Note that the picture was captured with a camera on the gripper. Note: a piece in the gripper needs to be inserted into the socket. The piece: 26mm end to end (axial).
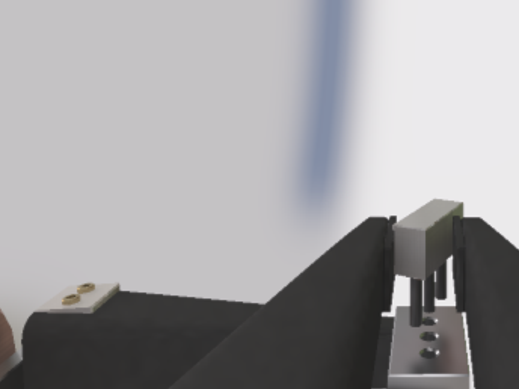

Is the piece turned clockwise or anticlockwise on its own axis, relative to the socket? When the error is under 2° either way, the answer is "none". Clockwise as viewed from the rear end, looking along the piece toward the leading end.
clockwise
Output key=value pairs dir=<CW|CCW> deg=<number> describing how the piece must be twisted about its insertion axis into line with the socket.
dir=CCW deg=24.7
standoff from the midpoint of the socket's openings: 5.3 mm
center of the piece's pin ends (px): (429, 310)
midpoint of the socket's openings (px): (429, 336)
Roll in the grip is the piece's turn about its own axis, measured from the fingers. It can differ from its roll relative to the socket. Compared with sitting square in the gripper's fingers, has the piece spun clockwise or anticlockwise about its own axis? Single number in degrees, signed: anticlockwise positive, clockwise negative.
-24.7
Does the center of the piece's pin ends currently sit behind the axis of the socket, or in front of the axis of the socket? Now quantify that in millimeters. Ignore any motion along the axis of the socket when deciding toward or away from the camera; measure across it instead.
behind, 3.0 mm
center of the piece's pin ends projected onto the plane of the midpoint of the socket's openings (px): (428, 330)
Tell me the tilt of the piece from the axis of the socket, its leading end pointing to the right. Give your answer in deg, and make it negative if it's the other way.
0.1
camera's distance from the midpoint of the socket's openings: 17.3 cm
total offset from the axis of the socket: 3.0 mm
